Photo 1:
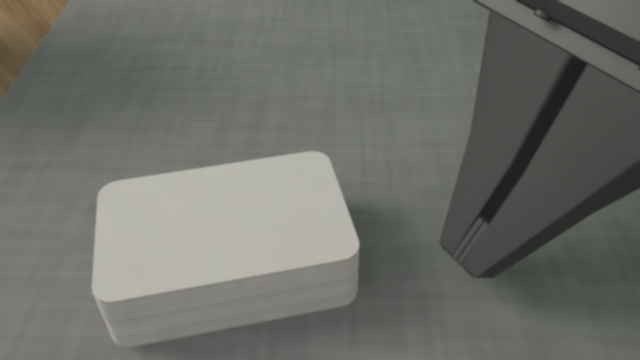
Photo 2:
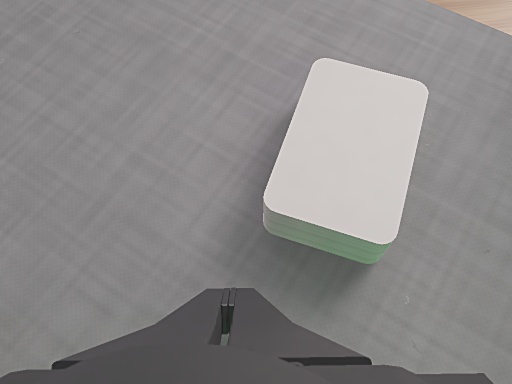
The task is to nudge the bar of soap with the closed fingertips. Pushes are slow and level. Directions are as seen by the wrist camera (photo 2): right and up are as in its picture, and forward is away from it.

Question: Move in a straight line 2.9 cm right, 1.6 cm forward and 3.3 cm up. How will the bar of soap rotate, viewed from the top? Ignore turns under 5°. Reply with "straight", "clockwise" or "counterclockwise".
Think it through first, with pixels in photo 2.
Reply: The push goes from [230, 301] to [304, 208].
In photo 2, it goes mostly up.
The center of mass is at [345, 156].
The push's line passes through the center of mass.
Pushing up, through the center of mass, slides it with almost no turn.
Answer: straight
